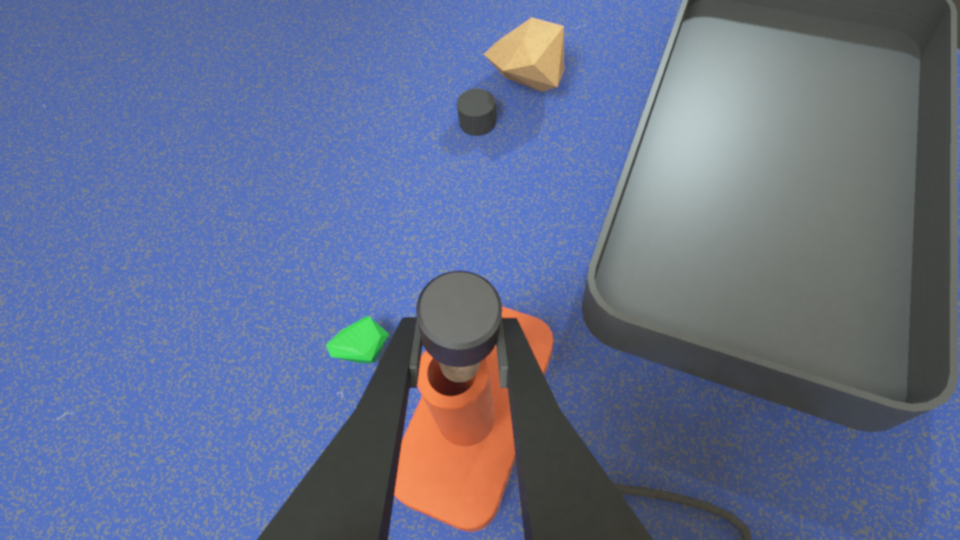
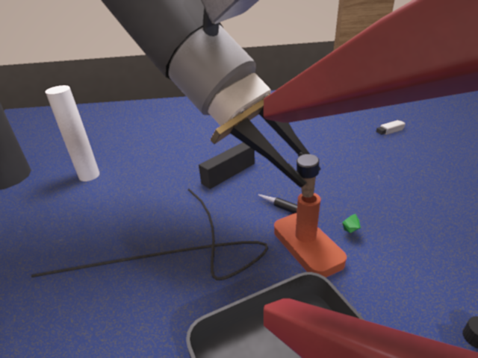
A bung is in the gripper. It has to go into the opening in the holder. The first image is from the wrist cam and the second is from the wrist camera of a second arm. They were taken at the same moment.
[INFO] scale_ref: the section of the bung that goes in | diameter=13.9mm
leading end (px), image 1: (459, 363)
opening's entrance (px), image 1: (451, 371)
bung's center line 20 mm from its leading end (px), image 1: (459, 336)
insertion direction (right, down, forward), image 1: [0.07, 0.51, 0.86]
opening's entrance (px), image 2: (309, 198)
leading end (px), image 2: (307, 193)
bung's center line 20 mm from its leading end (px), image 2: (307, 176)
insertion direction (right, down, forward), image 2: [0.07, 0.81, 0.58]
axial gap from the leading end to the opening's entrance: 7.5 mm
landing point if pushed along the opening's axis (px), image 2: (307, 199)
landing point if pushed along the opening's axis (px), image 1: (462, 372)
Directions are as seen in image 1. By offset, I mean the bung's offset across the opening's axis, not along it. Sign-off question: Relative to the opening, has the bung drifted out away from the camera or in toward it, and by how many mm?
In toward the camera, 1.0 mm
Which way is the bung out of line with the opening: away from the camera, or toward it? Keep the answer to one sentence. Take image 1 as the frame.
It is out of line toward the camera.
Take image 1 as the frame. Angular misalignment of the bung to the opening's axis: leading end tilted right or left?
left
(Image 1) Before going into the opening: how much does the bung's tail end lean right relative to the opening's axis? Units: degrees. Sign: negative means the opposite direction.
5
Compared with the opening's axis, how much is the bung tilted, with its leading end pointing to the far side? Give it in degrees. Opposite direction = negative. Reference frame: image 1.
3
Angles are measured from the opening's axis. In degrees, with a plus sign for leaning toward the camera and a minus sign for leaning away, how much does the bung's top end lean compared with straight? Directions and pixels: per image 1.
+3°
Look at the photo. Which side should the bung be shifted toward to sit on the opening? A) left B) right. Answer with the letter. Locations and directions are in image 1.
A
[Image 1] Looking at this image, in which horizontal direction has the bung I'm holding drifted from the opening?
To the right.
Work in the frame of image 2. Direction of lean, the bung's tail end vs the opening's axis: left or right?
left
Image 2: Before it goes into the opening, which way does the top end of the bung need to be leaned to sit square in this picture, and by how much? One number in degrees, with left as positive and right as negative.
-4°
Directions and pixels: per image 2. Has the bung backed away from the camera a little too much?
No
